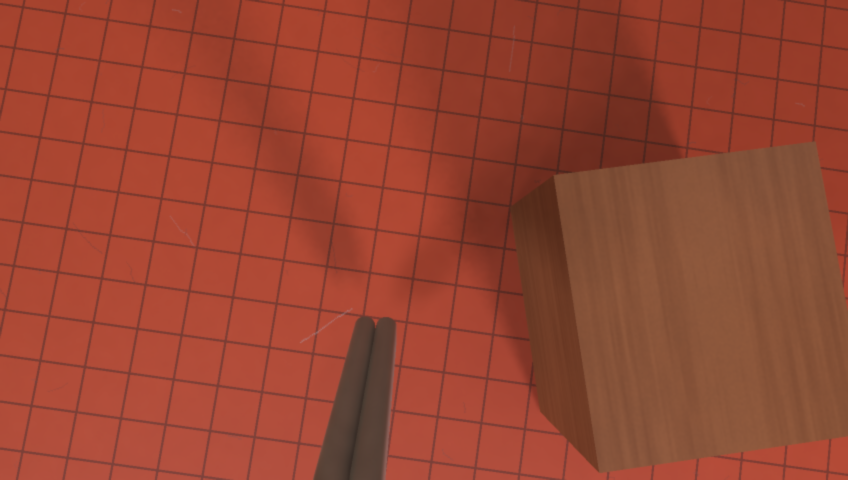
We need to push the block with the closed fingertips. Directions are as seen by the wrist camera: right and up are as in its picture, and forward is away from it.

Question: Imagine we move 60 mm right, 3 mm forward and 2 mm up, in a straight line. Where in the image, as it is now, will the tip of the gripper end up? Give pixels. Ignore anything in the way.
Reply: [580, 323]

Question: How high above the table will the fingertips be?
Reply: 10 mm

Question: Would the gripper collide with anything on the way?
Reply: Yes.
